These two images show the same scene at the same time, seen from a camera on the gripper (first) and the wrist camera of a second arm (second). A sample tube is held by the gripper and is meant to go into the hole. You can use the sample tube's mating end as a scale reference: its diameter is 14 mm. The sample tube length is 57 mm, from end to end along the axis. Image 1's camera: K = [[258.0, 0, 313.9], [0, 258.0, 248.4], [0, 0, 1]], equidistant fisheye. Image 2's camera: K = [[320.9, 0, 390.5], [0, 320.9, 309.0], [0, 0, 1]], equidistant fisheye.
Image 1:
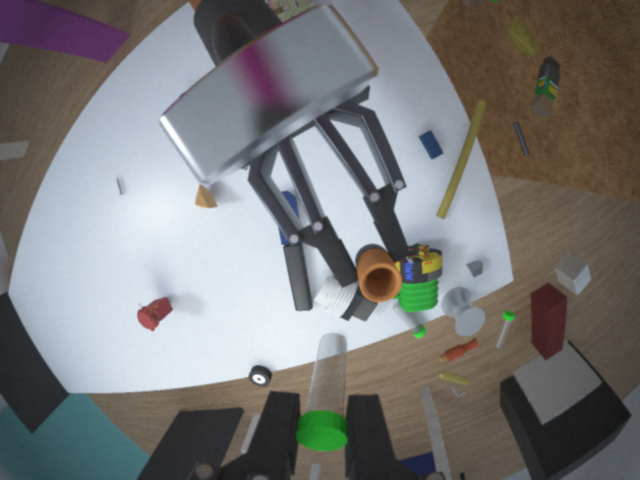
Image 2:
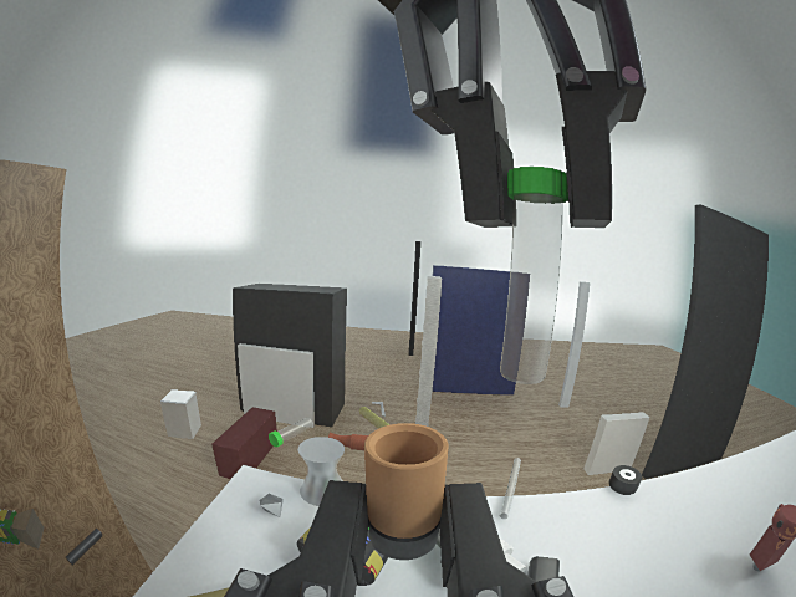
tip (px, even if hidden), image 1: (333, 342)
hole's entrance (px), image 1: (381, 283)
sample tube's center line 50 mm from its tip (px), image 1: (323, 422)
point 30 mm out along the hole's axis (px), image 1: (392, 312)
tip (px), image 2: (522, 375)
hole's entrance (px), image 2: (406, 443)
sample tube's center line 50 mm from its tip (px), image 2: (538, 200)
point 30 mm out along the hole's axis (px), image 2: (408, 333)
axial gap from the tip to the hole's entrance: 14.1 mm
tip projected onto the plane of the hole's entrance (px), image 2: (516, 417)
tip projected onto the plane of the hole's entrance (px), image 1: (333, 327)

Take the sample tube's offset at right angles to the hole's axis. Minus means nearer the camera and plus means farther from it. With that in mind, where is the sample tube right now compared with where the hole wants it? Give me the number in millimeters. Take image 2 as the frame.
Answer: +19.2 mm

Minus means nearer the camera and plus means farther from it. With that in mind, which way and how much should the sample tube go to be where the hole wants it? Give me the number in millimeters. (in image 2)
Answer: -19.2 mm

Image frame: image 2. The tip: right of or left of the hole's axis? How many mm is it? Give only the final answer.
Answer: right, 30.5 mm

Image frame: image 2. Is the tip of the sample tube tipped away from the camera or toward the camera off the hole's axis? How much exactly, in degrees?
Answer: away, 1°

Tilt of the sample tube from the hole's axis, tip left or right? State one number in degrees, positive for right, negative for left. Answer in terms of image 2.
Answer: -2

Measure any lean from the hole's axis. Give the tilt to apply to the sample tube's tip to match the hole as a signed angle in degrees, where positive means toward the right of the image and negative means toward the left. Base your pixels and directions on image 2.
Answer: +2°
